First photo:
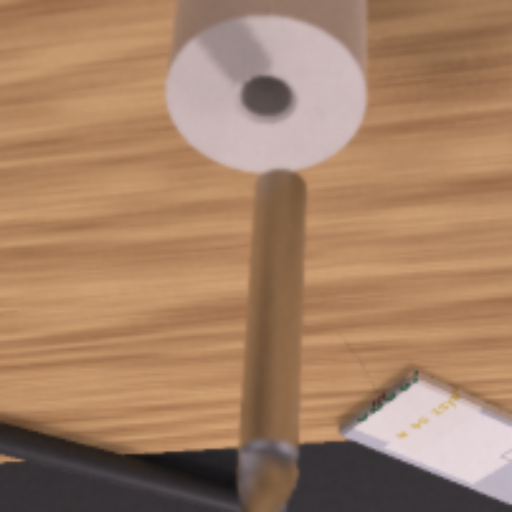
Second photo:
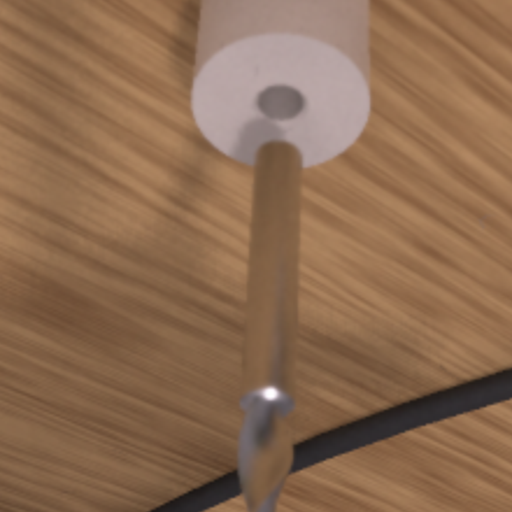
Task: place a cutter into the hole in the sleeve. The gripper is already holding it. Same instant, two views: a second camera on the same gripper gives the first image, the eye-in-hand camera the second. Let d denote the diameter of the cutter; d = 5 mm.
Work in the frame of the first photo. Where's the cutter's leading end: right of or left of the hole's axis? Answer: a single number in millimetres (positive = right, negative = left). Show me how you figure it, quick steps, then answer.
Leading end at (280, 184), hole at (265, 100)
Gap along the axis ≈ 9.9 mm
Pushed straight in, it lands at (284, 113)
Its miss has a component of 18.9 px right
Scale that way ≈ 9.91 px/mm
Offset = 18.9 / 9.91 = 1.9 mm
Final answer: 1.9
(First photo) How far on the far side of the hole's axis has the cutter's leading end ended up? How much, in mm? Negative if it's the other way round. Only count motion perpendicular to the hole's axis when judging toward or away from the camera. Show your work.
The first photo: leading end at (280, 184), hole at (265, 100)
The second photo: leading end at (278, 154), hole at (280, 106)
Let g be the gap along the axis, d the offset away from the first photo's camera, and s the offset to the right in the first photo
s ≈ 1.9 mm
In the first photo it looks 7.7 mm out along the axis: 0.66 g + 0.75 d - 0.01 s = 7.7
In the second photo it looks 4.9 mm out along the axis: 0.68 g - 0.47 d - 0.56 s = 4.9
Solving: g = 9.9 mm, d = 1.6 mm
Final answer: 1.6
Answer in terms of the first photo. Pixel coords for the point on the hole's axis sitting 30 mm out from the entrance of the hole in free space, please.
(252, 336)
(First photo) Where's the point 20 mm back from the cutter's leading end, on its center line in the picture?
(273, 347)
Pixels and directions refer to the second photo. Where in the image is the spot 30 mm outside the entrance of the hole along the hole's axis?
(270, 321)
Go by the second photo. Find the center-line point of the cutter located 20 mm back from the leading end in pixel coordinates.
(271, 304)
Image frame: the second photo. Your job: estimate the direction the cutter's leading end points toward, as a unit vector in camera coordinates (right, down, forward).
[0.04, -0.85, 0.52]
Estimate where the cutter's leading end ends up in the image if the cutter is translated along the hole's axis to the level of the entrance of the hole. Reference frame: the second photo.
(281, 89)
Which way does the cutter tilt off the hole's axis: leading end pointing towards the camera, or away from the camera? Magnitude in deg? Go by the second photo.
0°
